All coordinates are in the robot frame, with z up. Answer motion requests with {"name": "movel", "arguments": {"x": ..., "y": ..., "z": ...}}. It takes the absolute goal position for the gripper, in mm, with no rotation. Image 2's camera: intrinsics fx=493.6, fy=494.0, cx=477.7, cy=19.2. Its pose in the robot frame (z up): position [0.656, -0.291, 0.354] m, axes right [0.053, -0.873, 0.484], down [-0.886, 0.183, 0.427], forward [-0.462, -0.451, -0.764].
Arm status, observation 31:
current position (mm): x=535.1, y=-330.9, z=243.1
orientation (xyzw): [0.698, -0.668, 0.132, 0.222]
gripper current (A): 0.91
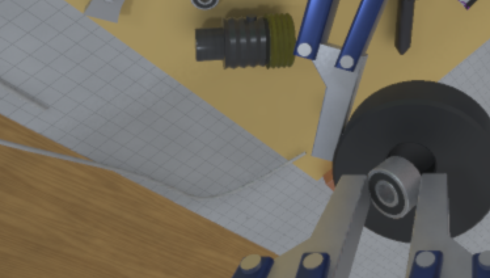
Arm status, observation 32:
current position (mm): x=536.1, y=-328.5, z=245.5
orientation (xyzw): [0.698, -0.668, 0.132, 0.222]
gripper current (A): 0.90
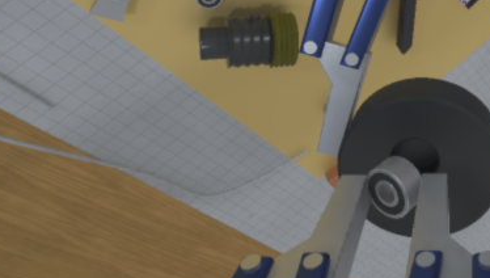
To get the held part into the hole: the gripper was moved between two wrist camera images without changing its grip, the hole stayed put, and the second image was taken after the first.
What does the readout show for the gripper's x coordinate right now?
536.1 mm
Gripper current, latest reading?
0.90 A
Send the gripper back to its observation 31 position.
{"name": "movel", "arguments": {"x": 535.1, "y": -330.9, "z": 243.1}}
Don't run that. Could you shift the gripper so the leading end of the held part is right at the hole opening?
{"name": "movel", "arguments": {"x": 529.1, "y": -337.8, "z": 232.3}}
